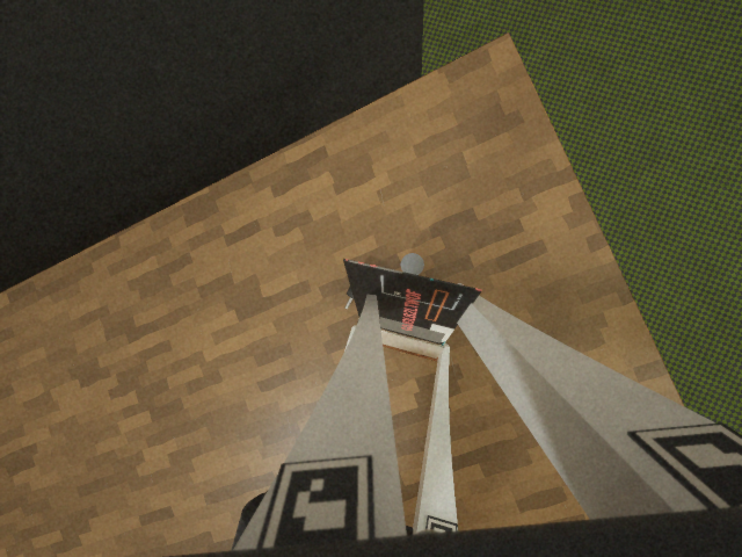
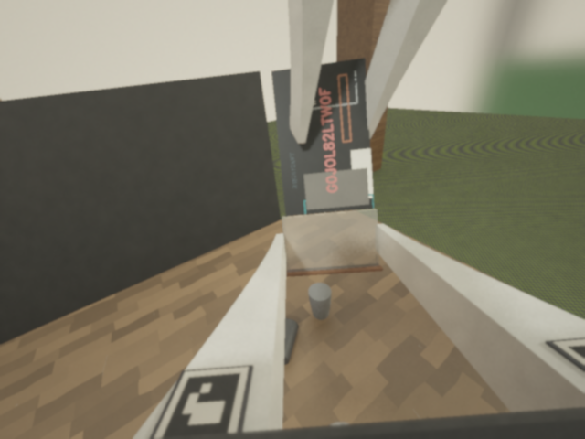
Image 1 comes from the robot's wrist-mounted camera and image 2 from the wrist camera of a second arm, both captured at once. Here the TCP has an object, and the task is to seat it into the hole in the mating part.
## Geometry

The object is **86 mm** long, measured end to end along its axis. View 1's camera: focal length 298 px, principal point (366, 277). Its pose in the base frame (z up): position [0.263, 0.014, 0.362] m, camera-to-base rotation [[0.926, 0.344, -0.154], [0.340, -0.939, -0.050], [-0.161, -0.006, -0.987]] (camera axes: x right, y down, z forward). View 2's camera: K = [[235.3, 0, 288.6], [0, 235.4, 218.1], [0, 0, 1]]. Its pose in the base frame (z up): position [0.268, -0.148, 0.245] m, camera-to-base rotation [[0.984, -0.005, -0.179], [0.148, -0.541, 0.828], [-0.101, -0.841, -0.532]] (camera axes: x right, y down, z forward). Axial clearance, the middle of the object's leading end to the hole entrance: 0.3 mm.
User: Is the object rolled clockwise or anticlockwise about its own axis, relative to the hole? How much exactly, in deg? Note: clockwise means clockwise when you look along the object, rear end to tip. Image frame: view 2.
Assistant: 0°
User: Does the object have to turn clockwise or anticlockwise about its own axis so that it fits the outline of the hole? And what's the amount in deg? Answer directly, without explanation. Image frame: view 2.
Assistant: 0°
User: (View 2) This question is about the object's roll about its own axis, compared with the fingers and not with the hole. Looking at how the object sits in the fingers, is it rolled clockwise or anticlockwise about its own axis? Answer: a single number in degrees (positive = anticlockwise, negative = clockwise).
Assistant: -21
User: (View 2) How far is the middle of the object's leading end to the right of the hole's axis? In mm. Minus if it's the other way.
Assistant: 1
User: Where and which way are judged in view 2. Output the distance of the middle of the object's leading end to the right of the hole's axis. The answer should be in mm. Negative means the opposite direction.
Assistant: 1
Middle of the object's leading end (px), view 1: (401, 333)
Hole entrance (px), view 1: (400, 332)
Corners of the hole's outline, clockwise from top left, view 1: (360, 320), (443, 342), (442, 345), (359, 323)
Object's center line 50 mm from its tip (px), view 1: (405, 306)
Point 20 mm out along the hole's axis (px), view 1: (401, 323)
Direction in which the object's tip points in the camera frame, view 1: [0.06, 0.43, 0.90]
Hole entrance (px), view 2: (328, 212)
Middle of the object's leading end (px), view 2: (329, 212)
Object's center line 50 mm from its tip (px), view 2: (322, 128)
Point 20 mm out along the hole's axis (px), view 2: (325, 180)
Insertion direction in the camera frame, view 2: [0.09, 0.99, 0.11]
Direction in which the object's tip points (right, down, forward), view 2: [0.10, 0.99, 0.11]
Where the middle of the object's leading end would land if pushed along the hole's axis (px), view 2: (329, 212)
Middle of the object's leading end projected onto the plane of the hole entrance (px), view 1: (401, 333)
